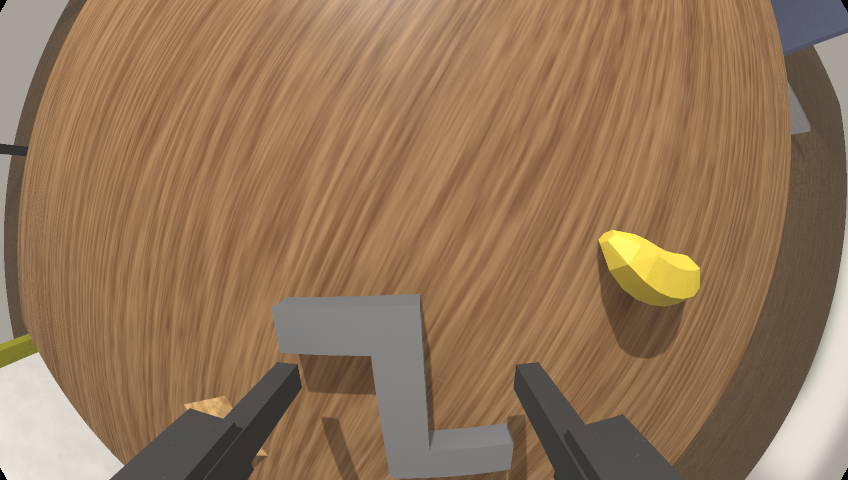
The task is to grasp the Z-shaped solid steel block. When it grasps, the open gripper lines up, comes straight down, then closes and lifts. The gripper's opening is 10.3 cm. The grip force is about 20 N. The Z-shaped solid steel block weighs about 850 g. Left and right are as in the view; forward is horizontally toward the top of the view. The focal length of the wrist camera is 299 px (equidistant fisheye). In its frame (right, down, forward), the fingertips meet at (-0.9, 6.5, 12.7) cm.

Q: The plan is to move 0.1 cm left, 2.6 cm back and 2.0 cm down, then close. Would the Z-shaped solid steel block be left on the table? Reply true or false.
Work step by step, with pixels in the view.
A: Open fingertips: (317, 395) and (497, 396)
Their height above the table: 1.0 cm
Way in: clear.
The fingers overlap it by 1.0 cm from their tips.
Width at the pads: 2.5 cm
Once gripped, the pads press on it head-on.
Weight: about 850 g
Center of mass: (403, 399), 0.2 cm horizontally from the middle of where it's gripped
The pads can hold that.
Answer: false

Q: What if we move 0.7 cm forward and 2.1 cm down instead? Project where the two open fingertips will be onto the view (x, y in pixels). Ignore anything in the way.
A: (312, 346) and (505, 345)

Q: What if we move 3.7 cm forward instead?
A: (290, 305) and (521, 303)
